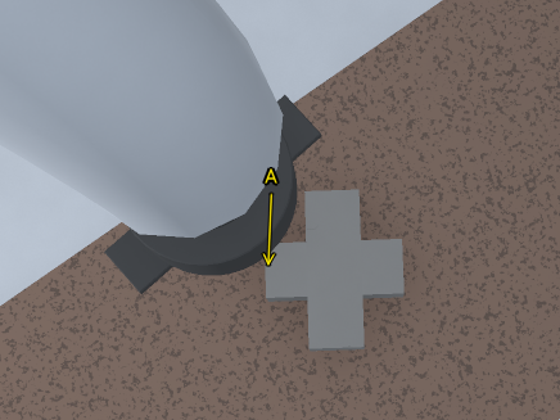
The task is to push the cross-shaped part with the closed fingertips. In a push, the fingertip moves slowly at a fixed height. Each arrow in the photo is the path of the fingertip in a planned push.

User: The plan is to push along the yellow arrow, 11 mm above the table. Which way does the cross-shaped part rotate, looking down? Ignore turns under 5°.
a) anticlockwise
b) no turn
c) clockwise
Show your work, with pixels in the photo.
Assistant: The push goes from [271, 194] to [268, 264].
In the photo, it goes mostly down.
The center of mass is at [334, 270].
The push's line passes left of the center of mass.
Pushing down, left of the center of mass, turns it counterclockwise.
Answer: a
